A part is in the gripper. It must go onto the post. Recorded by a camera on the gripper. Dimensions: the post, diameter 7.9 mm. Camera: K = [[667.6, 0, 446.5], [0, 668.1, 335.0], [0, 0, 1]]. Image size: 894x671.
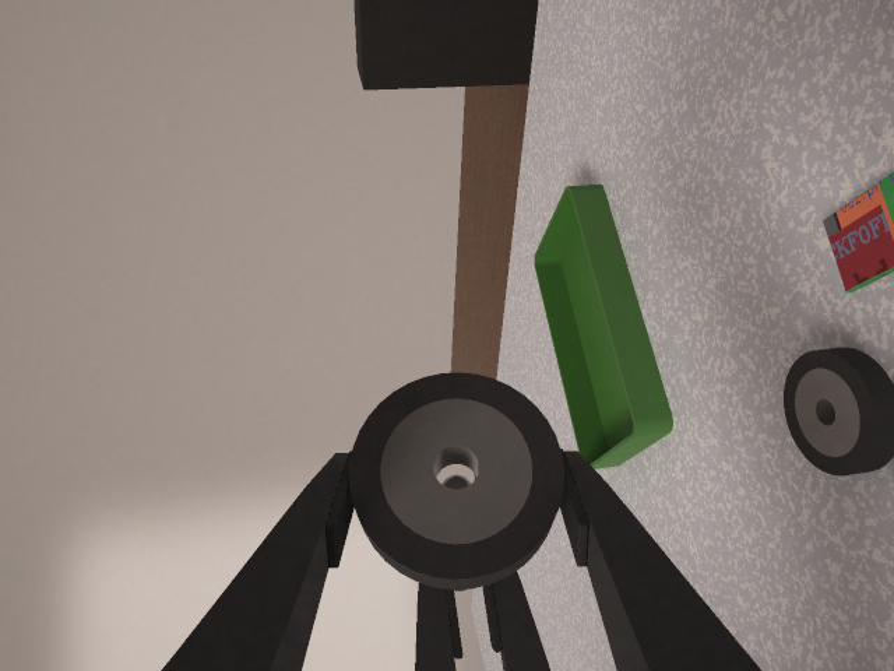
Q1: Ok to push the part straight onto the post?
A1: Yes. It's lined up and straight, so slide it straight on.
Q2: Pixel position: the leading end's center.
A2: [456, 484]
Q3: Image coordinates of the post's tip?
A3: [456, 488]
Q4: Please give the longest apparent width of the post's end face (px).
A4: 25 px
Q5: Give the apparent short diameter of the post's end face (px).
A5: 24 px
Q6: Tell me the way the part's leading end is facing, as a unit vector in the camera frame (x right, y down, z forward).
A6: [0.02, 0.52, 0.85]
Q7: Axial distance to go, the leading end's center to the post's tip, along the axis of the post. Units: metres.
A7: 0.0024 m
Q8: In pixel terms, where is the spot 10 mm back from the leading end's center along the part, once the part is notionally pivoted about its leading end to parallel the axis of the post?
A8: [456, 469]
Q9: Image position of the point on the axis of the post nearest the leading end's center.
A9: [456, 485]
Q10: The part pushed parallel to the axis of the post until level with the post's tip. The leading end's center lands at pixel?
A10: [456, 487]
